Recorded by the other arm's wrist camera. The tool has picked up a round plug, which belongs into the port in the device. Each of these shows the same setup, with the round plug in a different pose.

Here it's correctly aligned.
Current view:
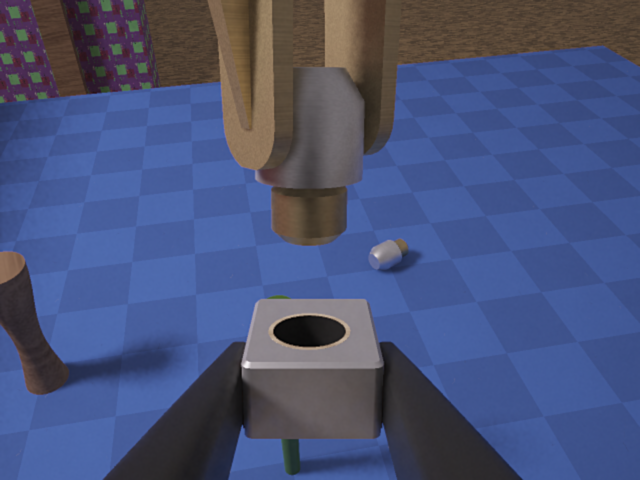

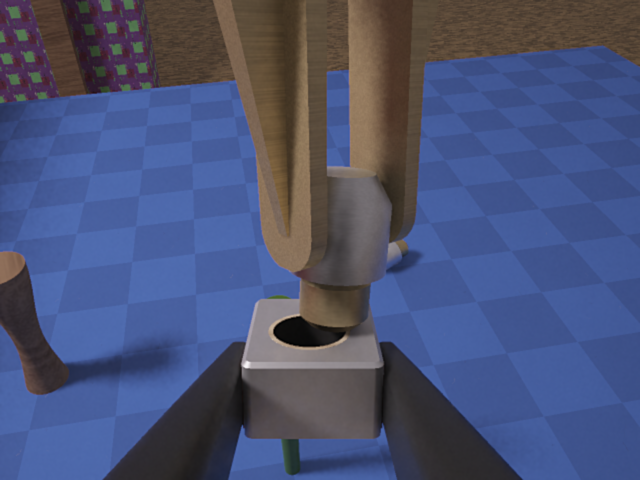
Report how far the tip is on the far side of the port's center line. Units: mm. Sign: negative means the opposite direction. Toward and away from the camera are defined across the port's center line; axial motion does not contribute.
3.9
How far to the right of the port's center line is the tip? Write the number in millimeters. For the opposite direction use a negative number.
5.7
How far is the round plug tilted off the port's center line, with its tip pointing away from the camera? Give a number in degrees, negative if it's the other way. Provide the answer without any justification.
-1
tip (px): (332, 321)
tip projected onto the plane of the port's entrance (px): (332, 323)
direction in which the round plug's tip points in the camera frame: [-0.05, 0.96, 0.29]
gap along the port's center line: 0.5 mm

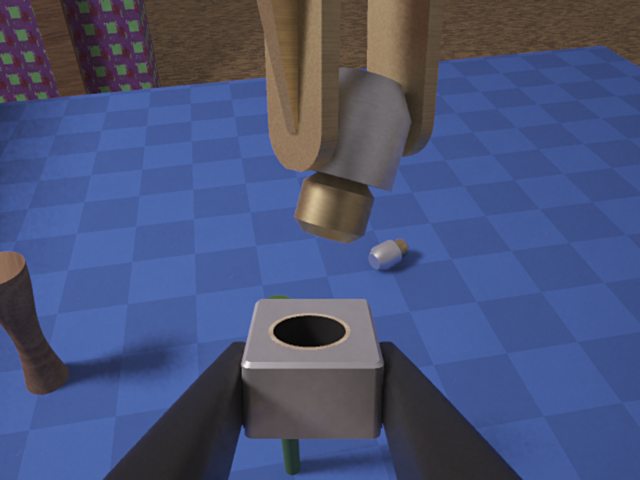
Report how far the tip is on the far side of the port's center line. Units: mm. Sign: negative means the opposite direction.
3.5
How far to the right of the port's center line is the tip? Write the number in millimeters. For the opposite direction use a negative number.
4.0
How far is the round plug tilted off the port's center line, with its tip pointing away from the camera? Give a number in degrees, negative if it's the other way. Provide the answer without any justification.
-11
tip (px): (326, 236)
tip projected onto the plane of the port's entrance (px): (325, 324)
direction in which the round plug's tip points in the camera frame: [-0.26, 0.96, 0.11]
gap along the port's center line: 22.6 mm

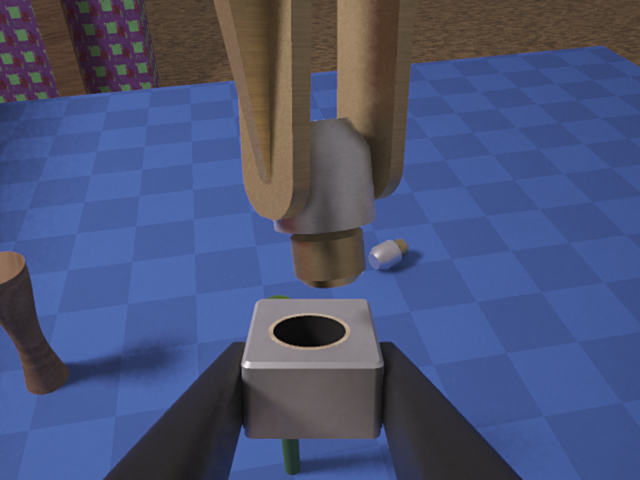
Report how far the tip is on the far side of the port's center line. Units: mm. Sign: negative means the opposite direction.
1.8
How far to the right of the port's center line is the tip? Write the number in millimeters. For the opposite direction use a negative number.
5.2
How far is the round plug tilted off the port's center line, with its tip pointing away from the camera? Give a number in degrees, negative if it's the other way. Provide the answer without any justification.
-5
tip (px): (331, 280)
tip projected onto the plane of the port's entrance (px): (330, 327)
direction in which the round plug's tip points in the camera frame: [0.11, 0.97, 0.22]
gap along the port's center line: 12.1 mm

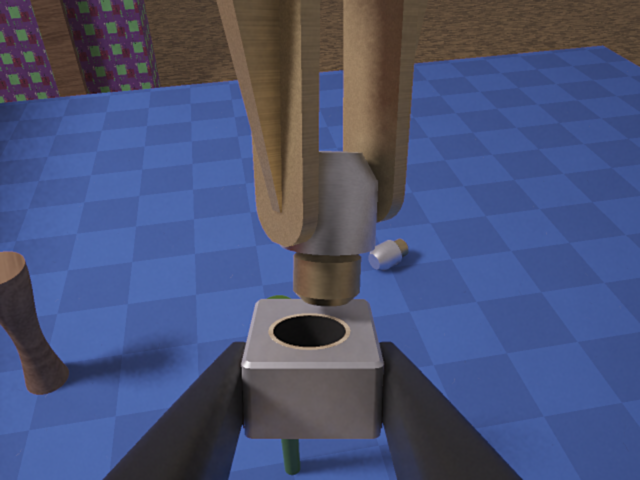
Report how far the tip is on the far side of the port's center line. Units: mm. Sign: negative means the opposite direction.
9.8
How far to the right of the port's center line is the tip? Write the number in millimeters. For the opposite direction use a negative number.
4.1
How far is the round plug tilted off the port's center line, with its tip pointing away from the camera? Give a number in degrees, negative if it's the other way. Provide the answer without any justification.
-7
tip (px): (326, 300)
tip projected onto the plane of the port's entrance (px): (326, 313)
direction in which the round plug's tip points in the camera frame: [-0.02, 0.98, 0.18]
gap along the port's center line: 3.8 mm

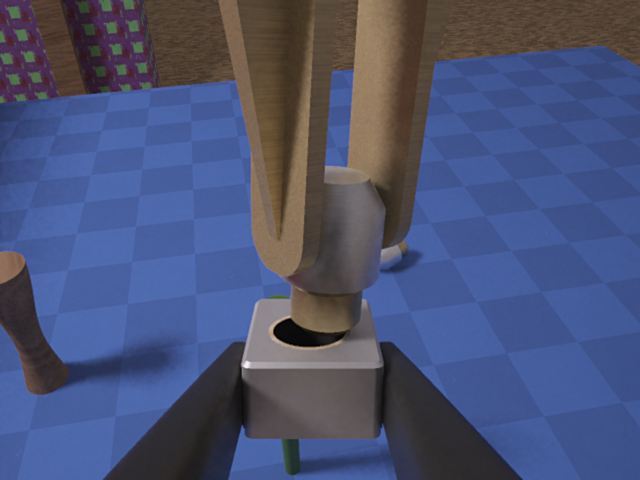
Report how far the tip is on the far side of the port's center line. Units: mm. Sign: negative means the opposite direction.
1.9
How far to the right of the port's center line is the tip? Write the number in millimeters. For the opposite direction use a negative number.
3.7
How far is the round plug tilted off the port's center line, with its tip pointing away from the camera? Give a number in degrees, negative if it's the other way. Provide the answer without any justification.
4
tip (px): (324, 323)
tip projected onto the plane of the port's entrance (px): (324, 327)
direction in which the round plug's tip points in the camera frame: [-0.05, 0.93, 0.37]
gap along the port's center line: 0.9 mm

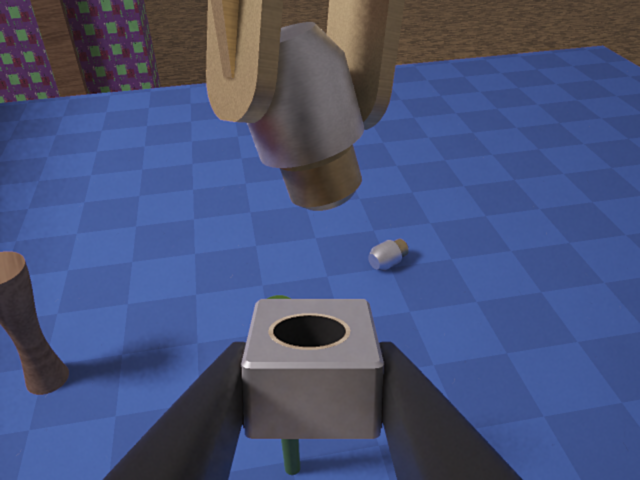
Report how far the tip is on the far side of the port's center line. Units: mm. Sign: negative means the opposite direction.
4.2
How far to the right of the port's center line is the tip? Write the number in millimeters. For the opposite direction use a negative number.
4.5
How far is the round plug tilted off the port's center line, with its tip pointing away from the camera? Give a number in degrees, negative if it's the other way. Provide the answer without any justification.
13
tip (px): (329, 197)
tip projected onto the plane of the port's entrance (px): (327, 323)
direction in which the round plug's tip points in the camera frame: [0.28, 0.82, 0.49]
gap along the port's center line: 31.7 mm

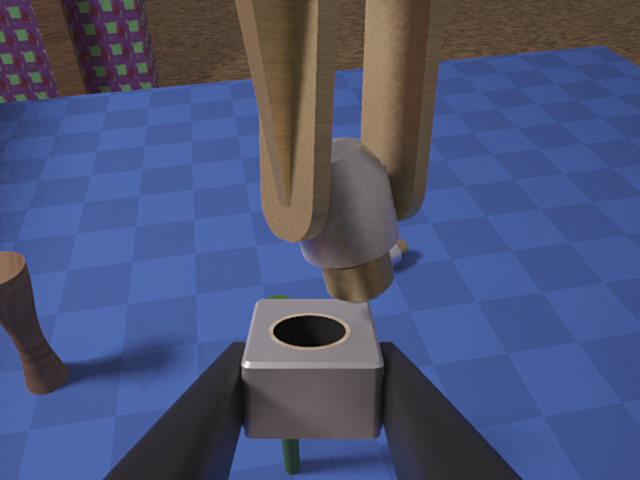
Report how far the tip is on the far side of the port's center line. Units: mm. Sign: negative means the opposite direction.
8.7
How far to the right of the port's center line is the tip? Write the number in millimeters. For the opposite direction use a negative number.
12.8
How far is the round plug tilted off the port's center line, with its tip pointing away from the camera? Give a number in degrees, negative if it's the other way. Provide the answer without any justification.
11
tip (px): (362, 289)
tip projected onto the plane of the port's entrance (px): (361, 316)
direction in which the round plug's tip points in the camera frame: [0.24, 0.85, 0.47]
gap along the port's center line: 7.4 mm
